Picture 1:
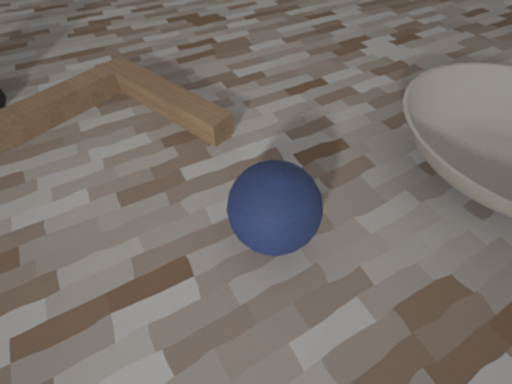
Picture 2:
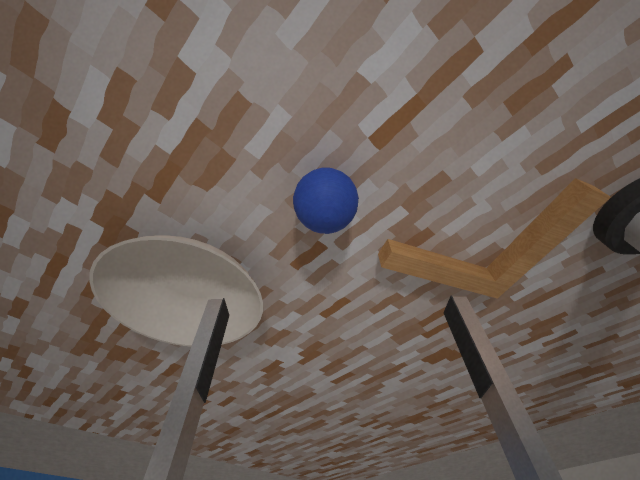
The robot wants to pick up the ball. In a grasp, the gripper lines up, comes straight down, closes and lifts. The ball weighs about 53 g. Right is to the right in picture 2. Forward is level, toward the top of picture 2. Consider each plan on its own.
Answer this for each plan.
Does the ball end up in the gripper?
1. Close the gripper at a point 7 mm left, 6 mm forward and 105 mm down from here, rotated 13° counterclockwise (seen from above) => No
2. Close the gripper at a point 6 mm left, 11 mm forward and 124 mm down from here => No
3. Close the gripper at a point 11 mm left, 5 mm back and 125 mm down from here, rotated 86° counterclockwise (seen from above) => Yes
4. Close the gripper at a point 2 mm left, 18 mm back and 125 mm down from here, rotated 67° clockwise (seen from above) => Yes
